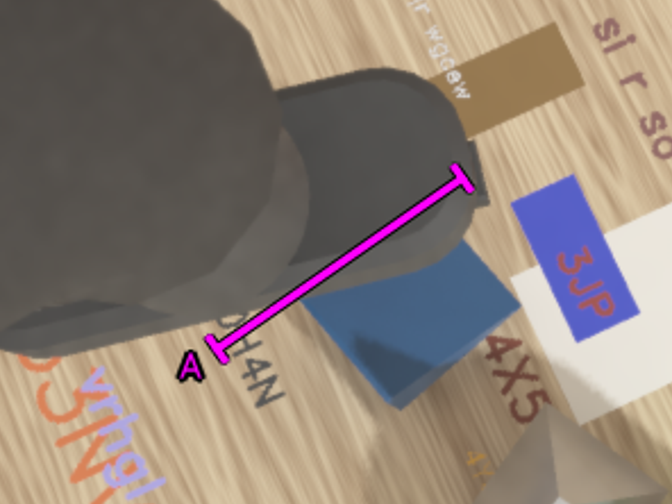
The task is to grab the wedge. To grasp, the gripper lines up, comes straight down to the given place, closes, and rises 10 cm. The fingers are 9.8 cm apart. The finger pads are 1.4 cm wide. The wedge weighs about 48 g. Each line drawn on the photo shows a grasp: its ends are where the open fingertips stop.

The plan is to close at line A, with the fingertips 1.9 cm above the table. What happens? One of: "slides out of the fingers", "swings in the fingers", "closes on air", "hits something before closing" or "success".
slides out of the fingers
